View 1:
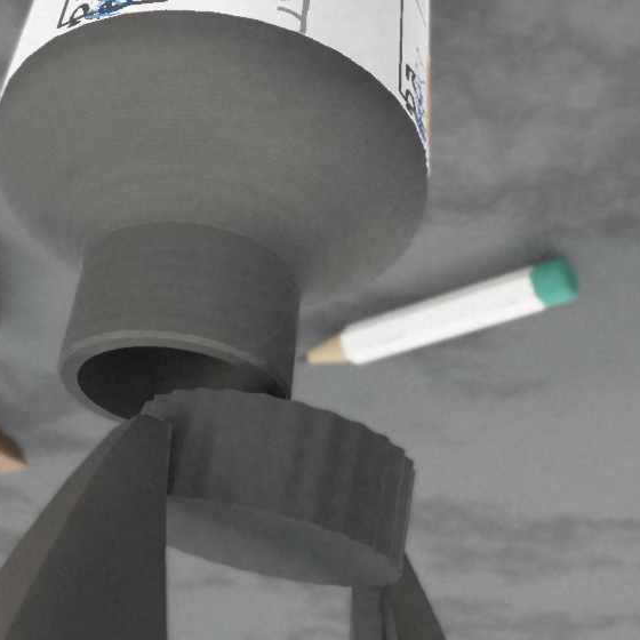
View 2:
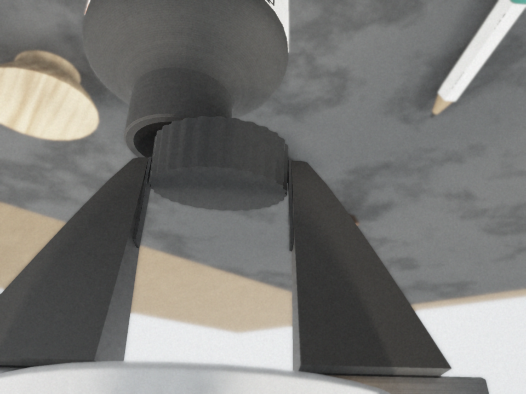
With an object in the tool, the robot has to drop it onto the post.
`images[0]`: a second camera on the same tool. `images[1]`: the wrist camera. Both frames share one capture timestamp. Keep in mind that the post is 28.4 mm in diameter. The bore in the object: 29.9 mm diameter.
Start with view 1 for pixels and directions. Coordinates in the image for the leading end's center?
[276, 446]
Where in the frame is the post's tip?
[173, 392]
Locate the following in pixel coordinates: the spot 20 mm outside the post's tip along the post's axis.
[144, 562]
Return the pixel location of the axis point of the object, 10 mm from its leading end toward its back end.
[258, 528]
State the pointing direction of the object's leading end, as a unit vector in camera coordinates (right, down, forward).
[0.21, -0.83, 0.51]
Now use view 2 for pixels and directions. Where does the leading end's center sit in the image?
[222, 147]
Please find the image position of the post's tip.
[177, 146]
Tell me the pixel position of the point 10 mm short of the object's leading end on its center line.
[219, 184]
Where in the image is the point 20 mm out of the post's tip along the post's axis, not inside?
[169, 214]
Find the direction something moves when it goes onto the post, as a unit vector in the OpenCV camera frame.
[0.02, -0.90, 0.44]
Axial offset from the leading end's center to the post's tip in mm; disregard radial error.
3.4 mm
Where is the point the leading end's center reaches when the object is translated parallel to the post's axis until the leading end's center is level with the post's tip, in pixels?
[223, 136]
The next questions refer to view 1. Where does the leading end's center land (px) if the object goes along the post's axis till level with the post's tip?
[278, 420]
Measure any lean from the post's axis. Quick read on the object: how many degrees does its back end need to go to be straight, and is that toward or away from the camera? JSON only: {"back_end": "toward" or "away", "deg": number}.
{"back_end": "toward", "deg": 5}
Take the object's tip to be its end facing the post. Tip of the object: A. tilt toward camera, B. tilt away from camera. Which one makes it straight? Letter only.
B
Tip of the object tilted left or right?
Right
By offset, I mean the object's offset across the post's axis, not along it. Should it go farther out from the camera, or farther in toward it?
Farther in toward the camera, 4.0 mm.
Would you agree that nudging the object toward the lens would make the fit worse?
No
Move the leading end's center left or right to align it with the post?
left
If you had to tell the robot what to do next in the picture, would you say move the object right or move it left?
I'd say move it left.
